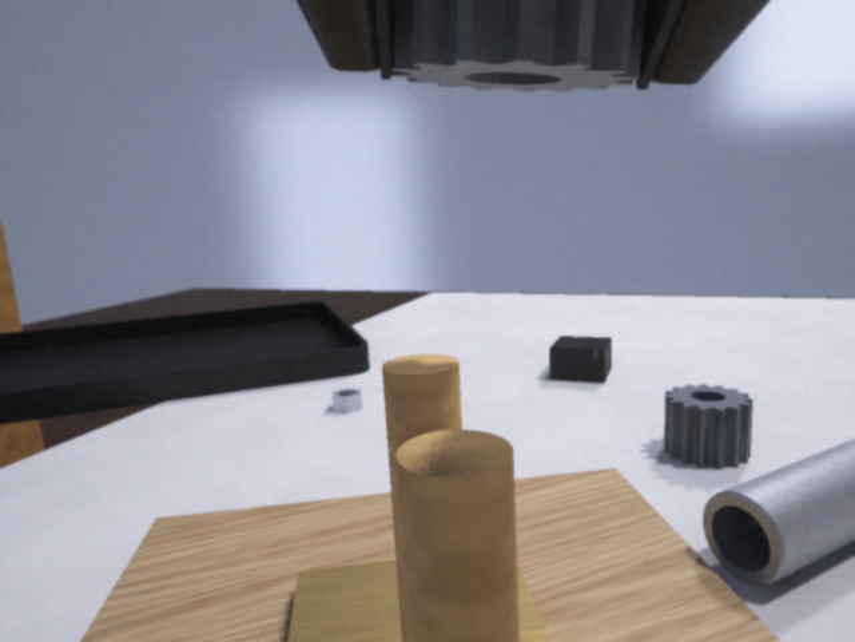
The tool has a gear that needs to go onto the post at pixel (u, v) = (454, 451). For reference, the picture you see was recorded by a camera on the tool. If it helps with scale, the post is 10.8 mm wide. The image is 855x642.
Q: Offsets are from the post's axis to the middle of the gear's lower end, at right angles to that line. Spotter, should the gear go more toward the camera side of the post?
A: Yes

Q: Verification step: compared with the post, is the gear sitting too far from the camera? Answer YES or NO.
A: YES

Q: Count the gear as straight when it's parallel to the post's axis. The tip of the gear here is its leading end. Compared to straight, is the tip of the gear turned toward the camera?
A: No

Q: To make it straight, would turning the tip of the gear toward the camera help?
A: Yes

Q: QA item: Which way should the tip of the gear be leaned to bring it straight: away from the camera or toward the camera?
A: The tip should be leaned 2° toward the camera.

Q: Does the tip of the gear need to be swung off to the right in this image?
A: Yes.

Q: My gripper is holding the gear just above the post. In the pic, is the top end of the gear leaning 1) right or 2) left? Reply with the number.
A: 1

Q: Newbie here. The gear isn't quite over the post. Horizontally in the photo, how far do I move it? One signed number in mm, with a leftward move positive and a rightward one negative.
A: +7.2 mm
